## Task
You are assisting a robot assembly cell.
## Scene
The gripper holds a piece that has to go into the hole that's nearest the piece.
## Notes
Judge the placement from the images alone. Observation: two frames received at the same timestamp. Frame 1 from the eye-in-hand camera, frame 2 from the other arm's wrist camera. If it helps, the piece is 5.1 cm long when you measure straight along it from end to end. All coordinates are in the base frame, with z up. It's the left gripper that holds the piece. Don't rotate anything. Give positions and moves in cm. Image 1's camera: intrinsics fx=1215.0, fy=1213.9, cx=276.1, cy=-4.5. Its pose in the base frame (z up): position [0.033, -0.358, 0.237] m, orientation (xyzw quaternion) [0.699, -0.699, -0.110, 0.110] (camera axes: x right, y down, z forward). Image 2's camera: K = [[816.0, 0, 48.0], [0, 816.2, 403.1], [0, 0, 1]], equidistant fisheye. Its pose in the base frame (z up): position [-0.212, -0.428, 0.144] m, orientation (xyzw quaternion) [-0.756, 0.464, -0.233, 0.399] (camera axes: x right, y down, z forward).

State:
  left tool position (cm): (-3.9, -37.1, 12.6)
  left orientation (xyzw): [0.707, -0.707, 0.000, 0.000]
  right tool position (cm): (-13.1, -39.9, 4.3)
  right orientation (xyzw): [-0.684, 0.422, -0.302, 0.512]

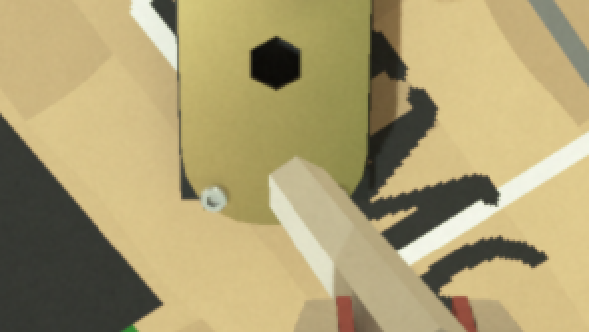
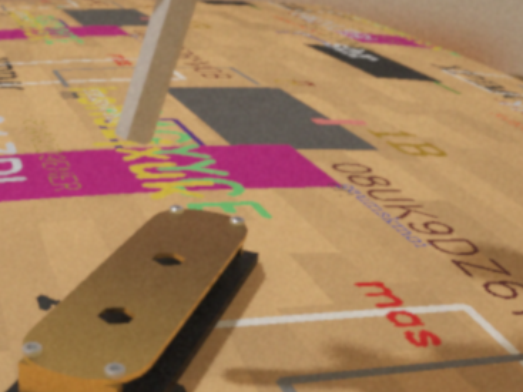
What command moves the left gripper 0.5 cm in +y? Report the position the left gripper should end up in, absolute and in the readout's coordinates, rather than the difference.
(-3.9, -36.6, 12.6)
